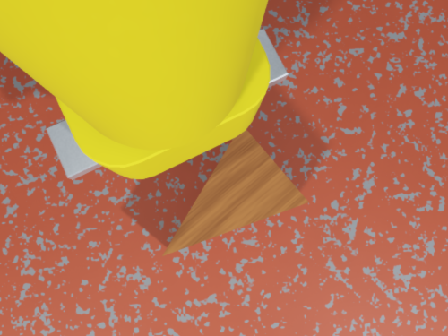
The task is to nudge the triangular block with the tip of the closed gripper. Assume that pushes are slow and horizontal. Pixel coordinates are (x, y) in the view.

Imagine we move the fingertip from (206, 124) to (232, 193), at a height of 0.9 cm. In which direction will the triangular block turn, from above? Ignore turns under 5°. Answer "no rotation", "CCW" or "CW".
CW
